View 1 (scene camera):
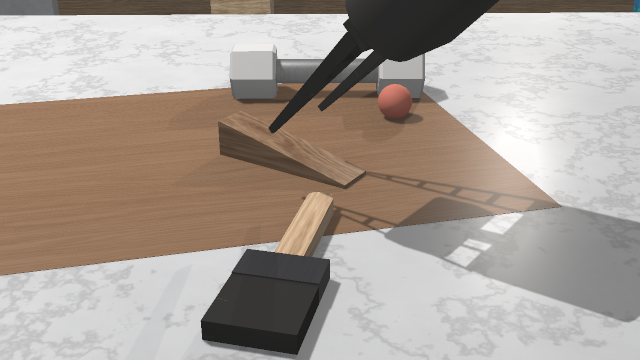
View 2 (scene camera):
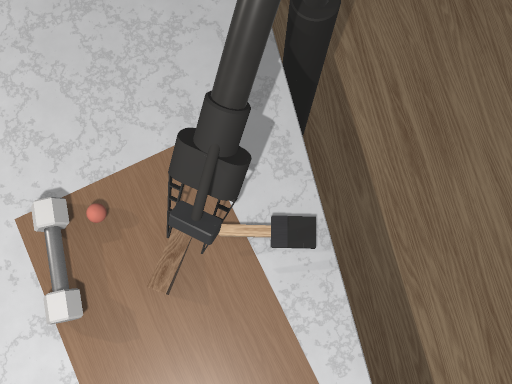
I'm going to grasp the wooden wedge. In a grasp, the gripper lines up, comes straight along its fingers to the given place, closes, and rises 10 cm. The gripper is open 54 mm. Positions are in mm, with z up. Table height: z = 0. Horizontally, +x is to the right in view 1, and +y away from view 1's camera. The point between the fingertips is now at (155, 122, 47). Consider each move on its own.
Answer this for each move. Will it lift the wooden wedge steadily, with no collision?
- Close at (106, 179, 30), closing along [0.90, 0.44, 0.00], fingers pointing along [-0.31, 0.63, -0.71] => No.
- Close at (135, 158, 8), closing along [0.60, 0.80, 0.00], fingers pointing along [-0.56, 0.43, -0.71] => Yes.
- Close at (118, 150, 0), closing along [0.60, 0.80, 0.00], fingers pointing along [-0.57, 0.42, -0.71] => No.
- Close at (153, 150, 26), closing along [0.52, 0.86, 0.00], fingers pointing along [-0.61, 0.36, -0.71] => No.
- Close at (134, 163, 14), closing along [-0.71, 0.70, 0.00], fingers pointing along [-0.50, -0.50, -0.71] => No.
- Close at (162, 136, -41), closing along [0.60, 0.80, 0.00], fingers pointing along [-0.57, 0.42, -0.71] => No.
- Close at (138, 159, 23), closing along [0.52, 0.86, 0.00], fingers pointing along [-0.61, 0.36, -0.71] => No.
